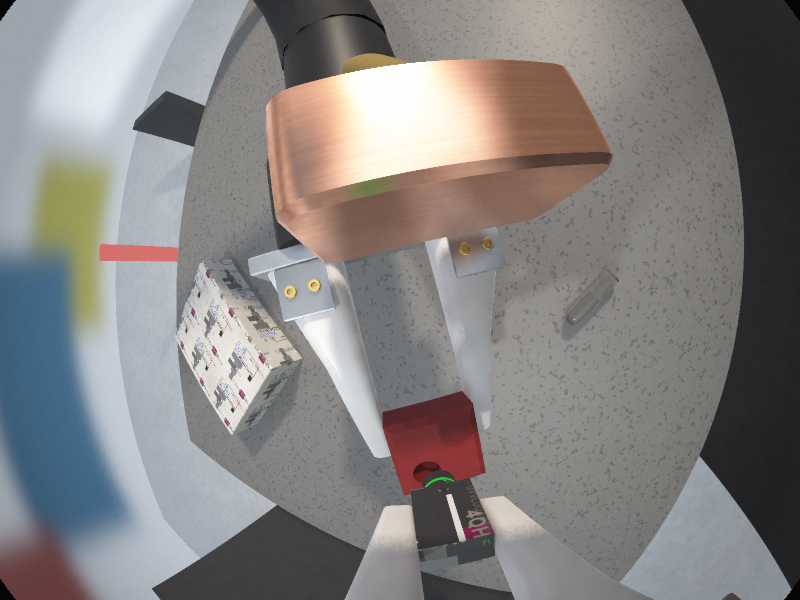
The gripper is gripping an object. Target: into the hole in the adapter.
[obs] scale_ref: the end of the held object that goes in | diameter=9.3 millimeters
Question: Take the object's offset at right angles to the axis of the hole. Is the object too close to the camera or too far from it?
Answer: Too close

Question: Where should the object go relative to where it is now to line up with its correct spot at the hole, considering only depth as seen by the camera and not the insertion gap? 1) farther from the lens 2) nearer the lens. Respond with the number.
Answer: 1

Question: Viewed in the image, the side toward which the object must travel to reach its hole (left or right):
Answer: Left

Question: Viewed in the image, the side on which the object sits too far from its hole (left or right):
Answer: Right
